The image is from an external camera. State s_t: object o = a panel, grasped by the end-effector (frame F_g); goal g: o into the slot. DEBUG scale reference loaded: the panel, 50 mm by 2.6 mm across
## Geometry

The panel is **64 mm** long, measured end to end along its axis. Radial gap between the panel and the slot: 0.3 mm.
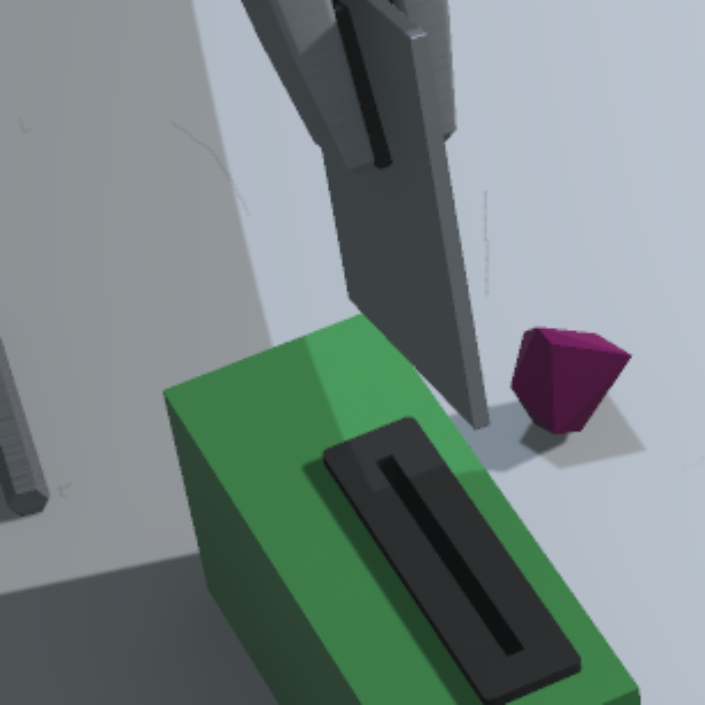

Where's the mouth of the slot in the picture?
(448, 553)
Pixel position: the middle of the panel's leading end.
(417, 361)
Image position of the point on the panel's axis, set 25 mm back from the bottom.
(392, 216)
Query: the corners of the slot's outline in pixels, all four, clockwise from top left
(374, 461), (391, 454), (524, 649), (507, 656)
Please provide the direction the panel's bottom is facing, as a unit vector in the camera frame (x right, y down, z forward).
[0.08, 0.83, 0.55]
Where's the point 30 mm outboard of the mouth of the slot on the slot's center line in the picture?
(427, 422)
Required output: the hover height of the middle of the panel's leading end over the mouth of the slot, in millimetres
43.4
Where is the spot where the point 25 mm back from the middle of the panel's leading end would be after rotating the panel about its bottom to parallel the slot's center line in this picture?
(398, 240)
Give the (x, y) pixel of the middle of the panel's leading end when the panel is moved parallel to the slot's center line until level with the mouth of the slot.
(448, 553)
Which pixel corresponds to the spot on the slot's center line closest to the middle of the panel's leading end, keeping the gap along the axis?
(417, 360)
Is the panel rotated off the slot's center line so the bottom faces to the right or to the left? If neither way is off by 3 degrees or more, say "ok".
ok
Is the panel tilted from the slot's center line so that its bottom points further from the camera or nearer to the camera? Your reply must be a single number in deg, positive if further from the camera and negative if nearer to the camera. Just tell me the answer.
-14.5
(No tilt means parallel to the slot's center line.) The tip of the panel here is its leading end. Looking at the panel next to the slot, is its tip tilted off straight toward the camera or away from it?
Its tip is tilted off toward the camera.
